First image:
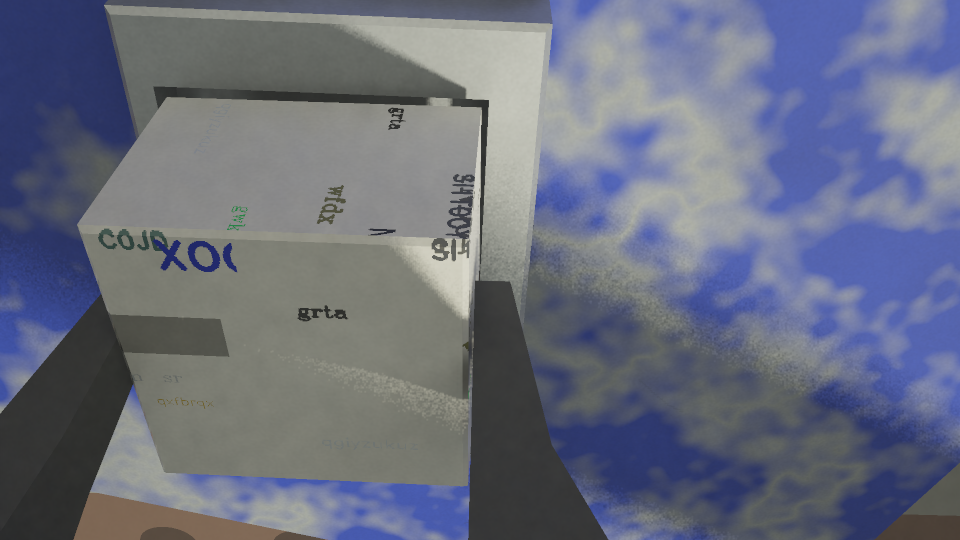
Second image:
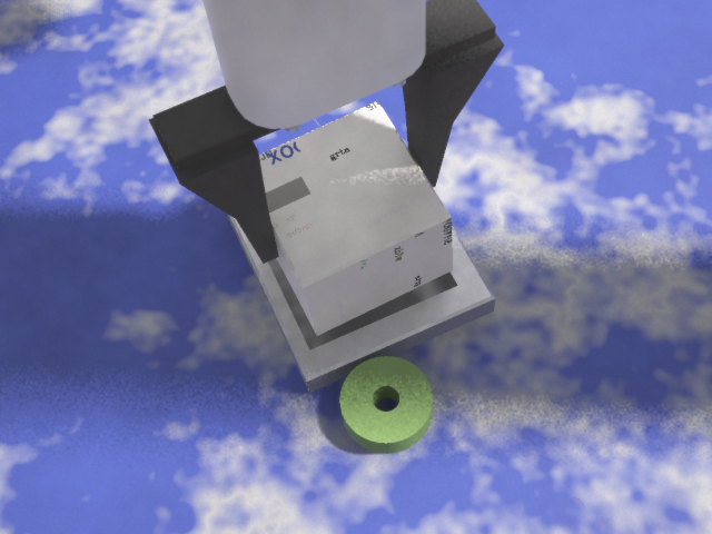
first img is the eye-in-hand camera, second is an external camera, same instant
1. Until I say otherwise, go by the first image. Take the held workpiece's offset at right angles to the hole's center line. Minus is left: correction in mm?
-1.0 mm

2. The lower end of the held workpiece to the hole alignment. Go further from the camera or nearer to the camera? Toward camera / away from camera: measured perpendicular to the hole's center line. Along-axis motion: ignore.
Further

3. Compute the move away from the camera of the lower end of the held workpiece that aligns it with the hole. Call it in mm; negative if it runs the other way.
+2.2

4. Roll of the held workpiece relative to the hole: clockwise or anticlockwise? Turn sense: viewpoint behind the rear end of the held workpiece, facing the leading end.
Anticlockwise

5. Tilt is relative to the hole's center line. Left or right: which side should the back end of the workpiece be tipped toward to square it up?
Right

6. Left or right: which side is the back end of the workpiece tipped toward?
Left

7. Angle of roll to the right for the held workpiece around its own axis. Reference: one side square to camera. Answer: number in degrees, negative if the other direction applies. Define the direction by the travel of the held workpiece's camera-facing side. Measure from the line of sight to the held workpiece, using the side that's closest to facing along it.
-18
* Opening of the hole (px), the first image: (333, 228)
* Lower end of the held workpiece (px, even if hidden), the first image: (338, 227)
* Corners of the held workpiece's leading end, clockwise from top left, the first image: (174, 99), (476, 109), (474, 332), (227, 322)
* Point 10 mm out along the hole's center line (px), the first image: (325, 258)
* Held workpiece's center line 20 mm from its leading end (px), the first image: (319, 292)
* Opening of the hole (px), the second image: (351, 253)
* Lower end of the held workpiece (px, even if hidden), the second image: (352, 245)
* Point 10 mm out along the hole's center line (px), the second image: (349, 240)
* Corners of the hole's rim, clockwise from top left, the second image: (249, 223), (389, 165), (458, 285), (309, 350)
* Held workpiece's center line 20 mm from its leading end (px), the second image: (347, 219)
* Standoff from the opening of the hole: 2.1 mm
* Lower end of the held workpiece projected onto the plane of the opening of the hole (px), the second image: (353, 248)
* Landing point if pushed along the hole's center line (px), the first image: (340, 221)

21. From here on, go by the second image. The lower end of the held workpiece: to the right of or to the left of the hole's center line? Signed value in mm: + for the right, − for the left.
+0.9

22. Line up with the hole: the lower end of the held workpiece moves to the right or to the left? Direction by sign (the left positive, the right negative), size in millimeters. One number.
+0.9

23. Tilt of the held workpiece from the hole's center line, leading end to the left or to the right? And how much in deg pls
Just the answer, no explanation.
2 degrees right

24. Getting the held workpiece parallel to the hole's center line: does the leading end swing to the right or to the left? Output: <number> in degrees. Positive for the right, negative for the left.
-2
